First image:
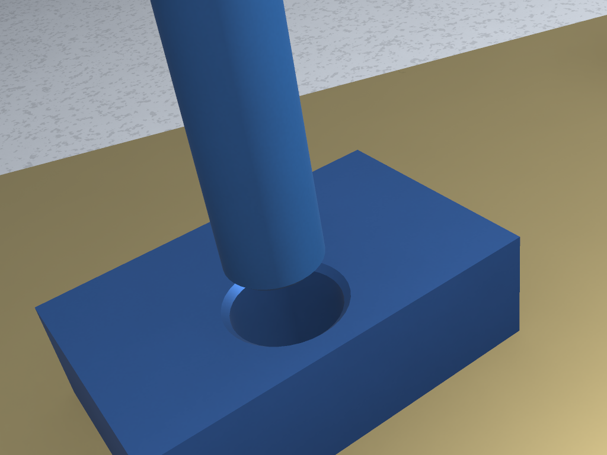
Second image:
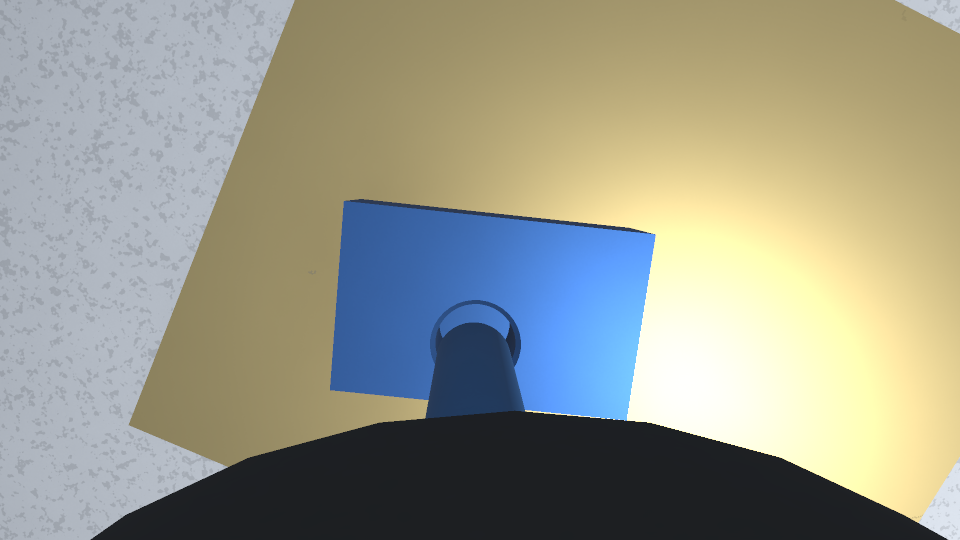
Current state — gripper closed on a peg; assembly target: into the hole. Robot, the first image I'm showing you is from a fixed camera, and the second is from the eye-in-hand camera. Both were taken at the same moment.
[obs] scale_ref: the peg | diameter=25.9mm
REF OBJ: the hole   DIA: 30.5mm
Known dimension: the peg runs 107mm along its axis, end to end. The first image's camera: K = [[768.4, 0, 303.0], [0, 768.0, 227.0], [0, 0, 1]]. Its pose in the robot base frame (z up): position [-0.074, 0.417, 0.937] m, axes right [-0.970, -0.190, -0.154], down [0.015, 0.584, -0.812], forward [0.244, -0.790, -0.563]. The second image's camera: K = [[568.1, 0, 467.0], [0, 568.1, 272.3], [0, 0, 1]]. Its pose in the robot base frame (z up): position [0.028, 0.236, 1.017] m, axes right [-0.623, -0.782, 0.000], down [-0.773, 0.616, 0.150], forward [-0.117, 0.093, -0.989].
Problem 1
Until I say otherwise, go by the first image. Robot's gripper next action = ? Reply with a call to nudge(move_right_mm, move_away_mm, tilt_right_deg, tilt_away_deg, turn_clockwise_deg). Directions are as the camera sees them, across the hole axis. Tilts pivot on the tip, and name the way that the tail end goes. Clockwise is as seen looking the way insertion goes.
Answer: nudge(0.5, 0.9, 0, 0, 0)

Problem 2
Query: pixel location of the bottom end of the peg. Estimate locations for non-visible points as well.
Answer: [275, 262]

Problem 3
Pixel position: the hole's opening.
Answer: [285, 300]

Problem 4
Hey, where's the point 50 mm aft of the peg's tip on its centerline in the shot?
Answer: [234, 78]

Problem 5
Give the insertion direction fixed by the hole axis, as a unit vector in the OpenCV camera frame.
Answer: [0.15, 0.81, 0.56]

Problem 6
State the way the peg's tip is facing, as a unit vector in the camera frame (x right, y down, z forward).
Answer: [0.15, 0.81, 0.57]

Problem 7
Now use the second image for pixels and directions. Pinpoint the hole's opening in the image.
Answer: [475, 344]

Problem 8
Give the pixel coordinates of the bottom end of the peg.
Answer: [473, 356]

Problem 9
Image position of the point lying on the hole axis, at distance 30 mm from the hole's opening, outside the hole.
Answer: [476, 370]

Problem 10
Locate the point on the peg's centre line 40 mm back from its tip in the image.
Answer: [475, 398]

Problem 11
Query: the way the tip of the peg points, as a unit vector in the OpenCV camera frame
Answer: [0.00, -0.15, 0.99]

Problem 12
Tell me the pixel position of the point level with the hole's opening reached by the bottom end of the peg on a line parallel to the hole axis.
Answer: [473, 346]

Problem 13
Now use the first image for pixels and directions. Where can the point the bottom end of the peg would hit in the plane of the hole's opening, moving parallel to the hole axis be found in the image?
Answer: [284, 302]
